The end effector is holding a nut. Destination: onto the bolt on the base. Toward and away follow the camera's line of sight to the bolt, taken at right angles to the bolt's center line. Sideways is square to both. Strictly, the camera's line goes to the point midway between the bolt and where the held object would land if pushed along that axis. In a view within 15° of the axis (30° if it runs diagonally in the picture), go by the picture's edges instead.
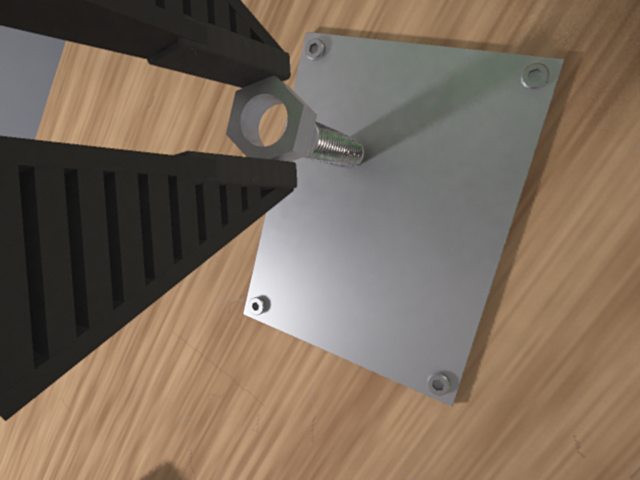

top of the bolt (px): [301, 136]
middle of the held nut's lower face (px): [280, 128]
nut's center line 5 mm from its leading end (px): [270, 123]
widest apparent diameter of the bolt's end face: 39 px
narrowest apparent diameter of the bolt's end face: 33 px
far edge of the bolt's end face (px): [285, 131]
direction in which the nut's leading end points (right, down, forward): [0.32, -0.05, 0.95]
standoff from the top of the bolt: 11.2 mm
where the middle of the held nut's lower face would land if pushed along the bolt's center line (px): [303, 136]
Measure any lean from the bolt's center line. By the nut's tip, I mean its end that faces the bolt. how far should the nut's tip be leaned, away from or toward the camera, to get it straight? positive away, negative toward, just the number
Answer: -7°
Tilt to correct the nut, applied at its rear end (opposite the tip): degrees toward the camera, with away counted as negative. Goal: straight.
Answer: -7°
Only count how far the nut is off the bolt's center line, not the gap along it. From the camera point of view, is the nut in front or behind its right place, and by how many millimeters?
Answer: In front, 0.6 mm
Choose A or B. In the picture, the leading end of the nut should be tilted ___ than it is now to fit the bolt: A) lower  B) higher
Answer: B
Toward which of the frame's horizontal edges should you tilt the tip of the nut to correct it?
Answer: Toward the top edge
